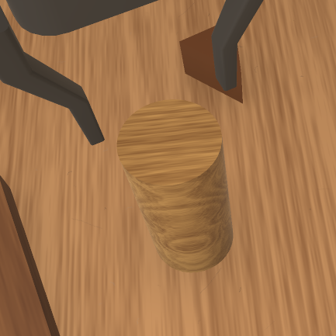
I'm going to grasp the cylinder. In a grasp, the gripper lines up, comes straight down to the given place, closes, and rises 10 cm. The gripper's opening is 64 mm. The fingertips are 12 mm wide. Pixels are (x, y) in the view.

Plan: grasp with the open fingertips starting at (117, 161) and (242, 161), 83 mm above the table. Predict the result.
It's held firmly, and lifts cleanly.
